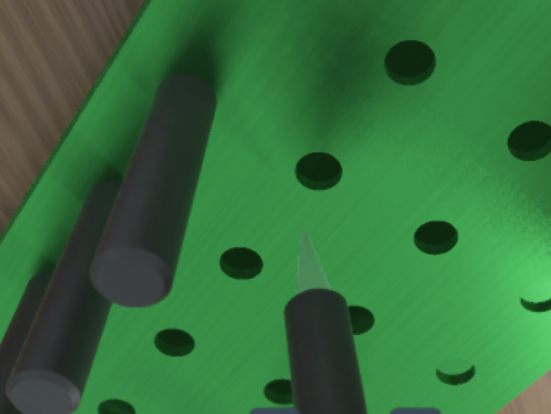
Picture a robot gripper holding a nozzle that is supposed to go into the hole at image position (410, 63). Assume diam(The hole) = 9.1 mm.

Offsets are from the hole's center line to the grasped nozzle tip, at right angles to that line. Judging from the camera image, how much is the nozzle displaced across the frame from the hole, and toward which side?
20 mm toward the left

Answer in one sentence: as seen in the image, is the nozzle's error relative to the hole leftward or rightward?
Its error is leftward.

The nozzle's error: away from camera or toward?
Away from the camera.

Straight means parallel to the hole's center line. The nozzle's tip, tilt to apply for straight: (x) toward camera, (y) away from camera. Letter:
y

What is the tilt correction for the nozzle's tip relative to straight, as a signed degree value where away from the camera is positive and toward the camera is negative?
+5°

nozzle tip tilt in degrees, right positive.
-8
